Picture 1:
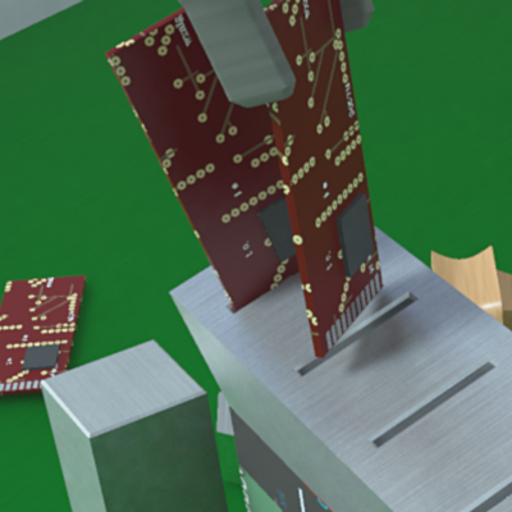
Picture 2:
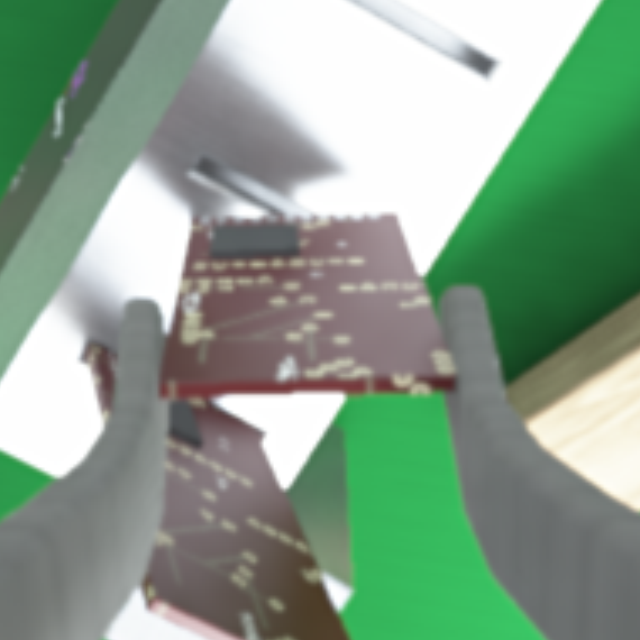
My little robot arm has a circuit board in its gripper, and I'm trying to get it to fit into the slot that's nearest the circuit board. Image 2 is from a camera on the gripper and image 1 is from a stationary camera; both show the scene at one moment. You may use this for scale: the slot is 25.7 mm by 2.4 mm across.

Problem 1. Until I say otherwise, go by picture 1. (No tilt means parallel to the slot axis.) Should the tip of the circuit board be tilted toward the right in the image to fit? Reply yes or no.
yes
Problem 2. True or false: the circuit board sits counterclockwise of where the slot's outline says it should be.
True.
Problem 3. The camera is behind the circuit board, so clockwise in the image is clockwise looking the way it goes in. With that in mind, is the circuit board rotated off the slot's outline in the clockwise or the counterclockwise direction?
It's rotated off in the counterclockwise direction.
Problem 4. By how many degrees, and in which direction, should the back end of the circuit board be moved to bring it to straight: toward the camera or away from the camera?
4°, toward the camera
